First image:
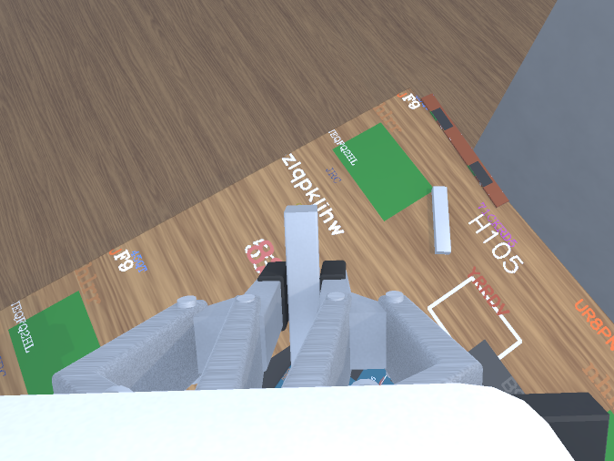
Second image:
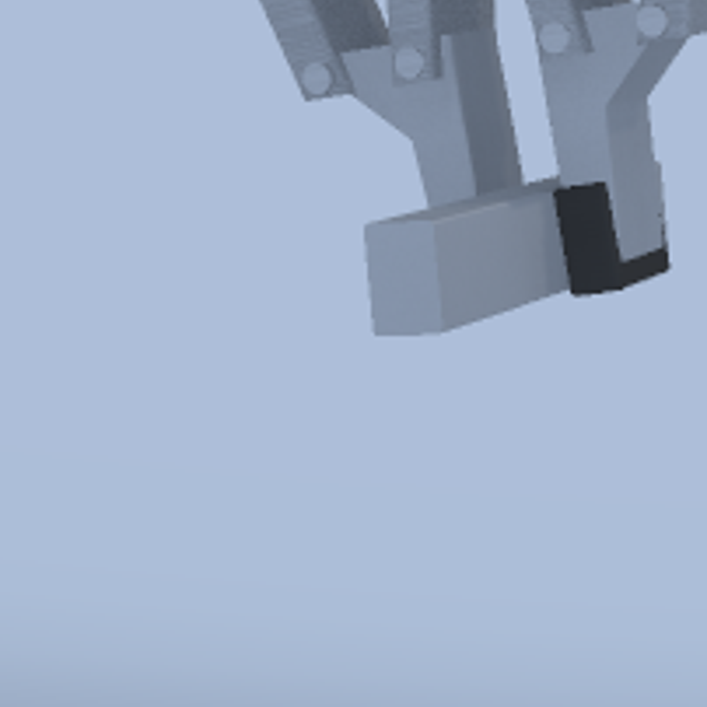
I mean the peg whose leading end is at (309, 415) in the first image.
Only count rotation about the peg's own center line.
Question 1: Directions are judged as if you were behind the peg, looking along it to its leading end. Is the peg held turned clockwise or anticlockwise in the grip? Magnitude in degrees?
5 deg anticlockwise
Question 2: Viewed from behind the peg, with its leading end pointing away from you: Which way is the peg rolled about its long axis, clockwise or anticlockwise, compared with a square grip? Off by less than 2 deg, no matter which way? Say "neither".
Anticlockwise
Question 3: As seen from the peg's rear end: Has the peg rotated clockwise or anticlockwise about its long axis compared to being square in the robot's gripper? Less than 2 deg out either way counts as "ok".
Anticlockwise
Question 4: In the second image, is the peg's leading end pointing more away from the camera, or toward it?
Toward
